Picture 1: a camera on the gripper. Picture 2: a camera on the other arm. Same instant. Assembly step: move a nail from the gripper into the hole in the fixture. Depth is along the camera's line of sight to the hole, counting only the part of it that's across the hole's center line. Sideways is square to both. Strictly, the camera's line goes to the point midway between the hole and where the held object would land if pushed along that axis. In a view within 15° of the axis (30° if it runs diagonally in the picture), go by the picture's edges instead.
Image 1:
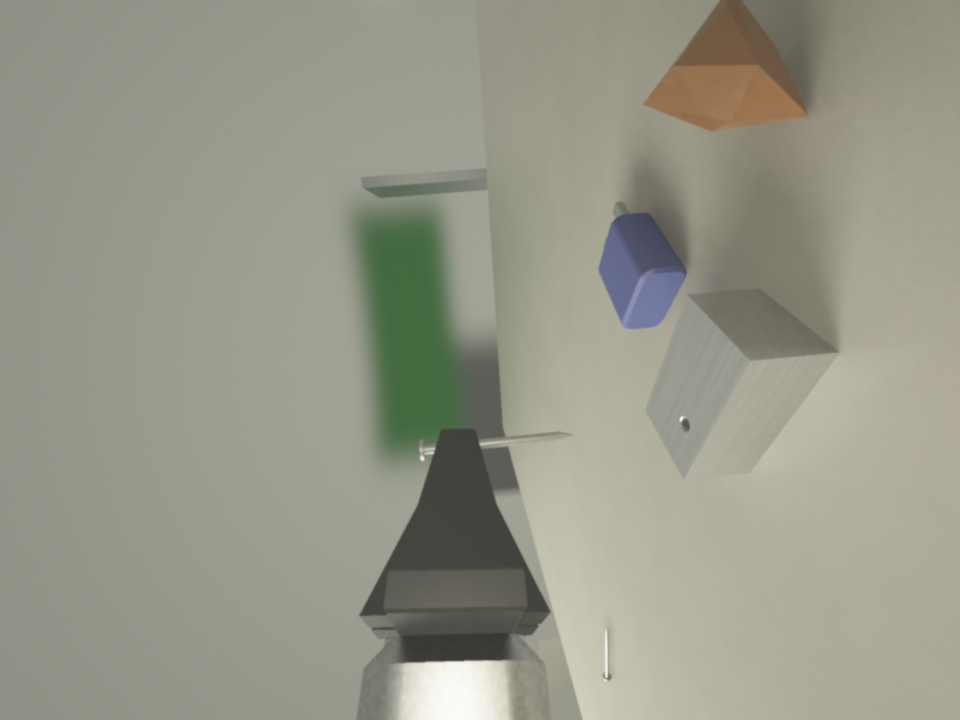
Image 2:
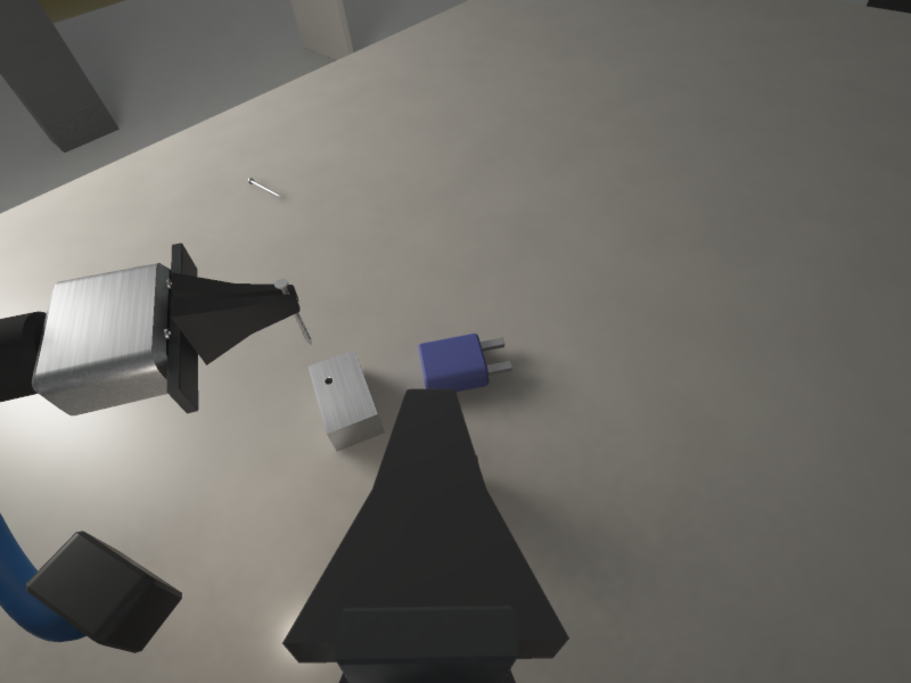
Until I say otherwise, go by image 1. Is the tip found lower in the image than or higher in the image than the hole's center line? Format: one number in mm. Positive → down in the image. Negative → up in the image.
-0.4
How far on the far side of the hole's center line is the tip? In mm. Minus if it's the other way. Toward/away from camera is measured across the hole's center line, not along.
-0.6
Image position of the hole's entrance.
[684, 424]
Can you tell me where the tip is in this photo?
[572, 434]
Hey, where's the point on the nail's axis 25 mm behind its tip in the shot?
[501, 442]
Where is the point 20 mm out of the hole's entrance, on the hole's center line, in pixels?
[629, 430]
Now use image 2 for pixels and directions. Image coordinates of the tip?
[311, 344]
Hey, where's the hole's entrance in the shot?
[328, 380]
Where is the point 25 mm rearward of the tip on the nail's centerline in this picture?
[298, 318]
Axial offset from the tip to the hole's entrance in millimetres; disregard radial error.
40.5 mm
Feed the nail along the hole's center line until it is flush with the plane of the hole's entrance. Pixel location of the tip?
[329, 381]
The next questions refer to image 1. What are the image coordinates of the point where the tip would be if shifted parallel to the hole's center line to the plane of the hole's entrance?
[685, 423]
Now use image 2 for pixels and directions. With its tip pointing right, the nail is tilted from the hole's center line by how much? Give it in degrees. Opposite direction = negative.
0
